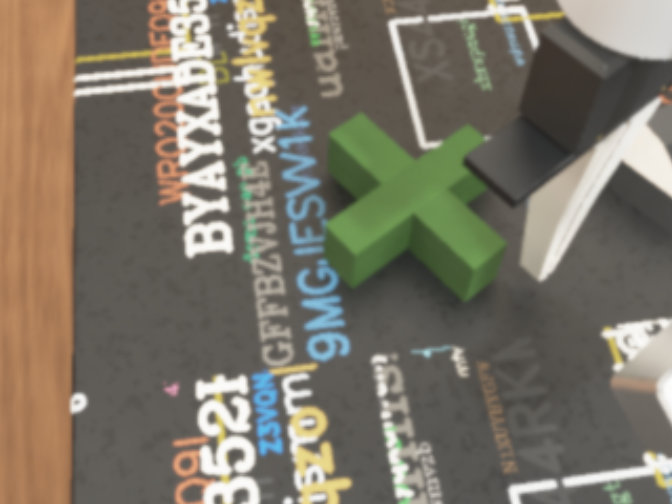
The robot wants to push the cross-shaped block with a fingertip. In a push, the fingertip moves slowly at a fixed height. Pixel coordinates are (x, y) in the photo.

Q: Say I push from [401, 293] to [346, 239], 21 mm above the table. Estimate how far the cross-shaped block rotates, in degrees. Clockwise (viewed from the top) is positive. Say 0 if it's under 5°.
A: 18
